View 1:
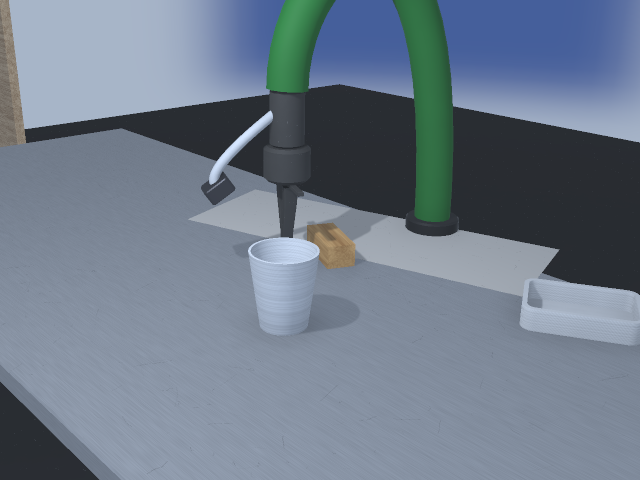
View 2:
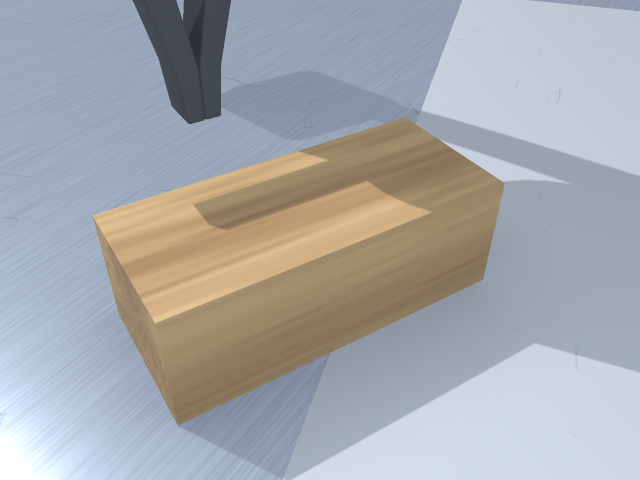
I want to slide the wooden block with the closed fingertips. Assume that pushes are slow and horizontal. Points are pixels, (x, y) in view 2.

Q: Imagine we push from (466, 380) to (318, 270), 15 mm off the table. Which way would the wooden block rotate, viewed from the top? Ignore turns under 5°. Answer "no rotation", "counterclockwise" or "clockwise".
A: no rotation

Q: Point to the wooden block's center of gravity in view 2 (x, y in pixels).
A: (306, 250)
